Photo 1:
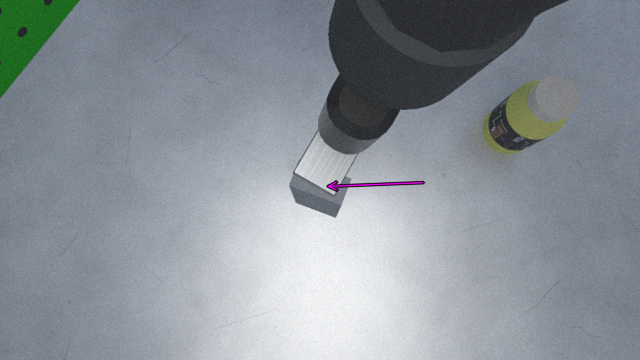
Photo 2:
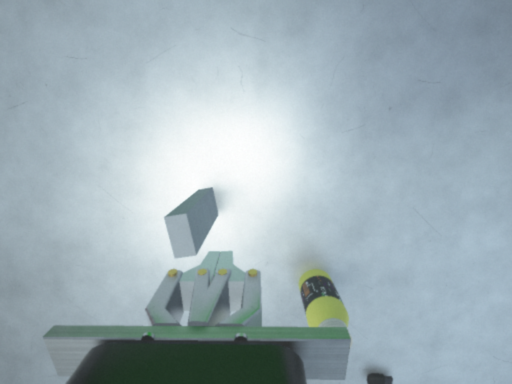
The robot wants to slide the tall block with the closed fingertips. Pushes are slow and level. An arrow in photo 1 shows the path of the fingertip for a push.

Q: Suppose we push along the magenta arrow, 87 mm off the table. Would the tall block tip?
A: Yes.
